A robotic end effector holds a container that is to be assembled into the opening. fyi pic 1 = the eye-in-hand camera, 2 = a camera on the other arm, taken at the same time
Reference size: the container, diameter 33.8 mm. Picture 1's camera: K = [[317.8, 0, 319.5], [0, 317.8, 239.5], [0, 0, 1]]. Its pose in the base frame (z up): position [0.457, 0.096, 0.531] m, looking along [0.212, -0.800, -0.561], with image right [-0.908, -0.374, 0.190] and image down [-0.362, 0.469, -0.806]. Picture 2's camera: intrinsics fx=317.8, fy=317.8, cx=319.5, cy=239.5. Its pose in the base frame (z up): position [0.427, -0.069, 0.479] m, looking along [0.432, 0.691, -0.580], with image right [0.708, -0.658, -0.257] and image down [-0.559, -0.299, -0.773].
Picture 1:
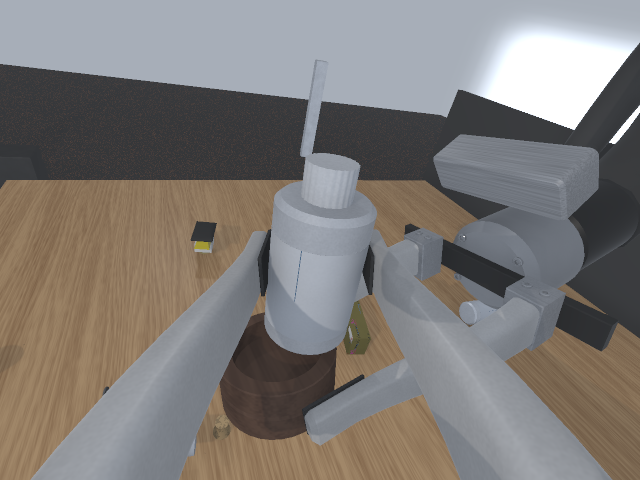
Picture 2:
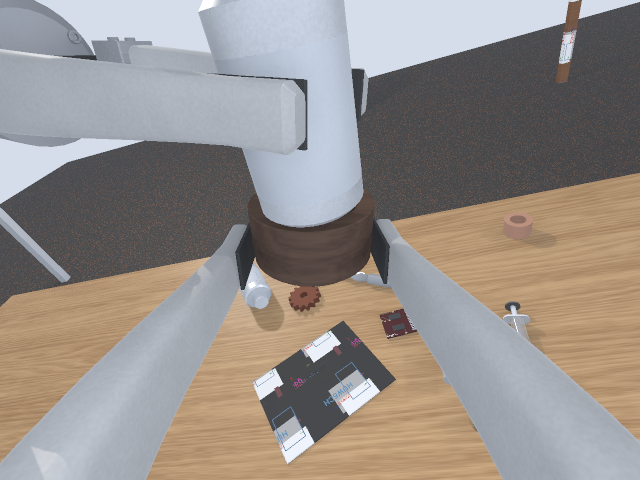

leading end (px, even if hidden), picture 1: (305, 324)
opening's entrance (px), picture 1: (277, 345)
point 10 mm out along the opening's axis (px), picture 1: (276, 325)
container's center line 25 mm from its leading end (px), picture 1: (313, 276)
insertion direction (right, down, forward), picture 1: [-0.02, 0.91, 0.41]
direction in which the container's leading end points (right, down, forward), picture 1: [-0.15, 0.85, 0.50]
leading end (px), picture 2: (313, 201)
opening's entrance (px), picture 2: (311, 199)
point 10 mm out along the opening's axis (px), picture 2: (310, 174)
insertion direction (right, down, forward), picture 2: [0.02, 0.84, 0.54]
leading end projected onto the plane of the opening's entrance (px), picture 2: (313, 215)
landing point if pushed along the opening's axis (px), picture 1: (305, 334)
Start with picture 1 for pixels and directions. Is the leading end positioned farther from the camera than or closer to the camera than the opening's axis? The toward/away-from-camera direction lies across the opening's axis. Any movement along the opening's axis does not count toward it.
farther
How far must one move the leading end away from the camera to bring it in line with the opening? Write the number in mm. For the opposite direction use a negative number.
-5.7
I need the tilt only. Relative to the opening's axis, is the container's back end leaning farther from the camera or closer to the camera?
closer
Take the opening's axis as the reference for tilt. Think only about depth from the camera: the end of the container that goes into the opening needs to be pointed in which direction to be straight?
Toward the camera
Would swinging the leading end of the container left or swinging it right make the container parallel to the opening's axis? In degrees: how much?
7° right
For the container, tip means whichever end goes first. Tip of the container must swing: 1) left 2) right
2
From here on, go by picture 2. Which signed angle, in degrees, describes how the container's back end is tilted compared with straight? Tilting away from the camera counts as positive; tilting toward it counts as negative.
-3°
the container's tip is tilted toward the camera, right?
no
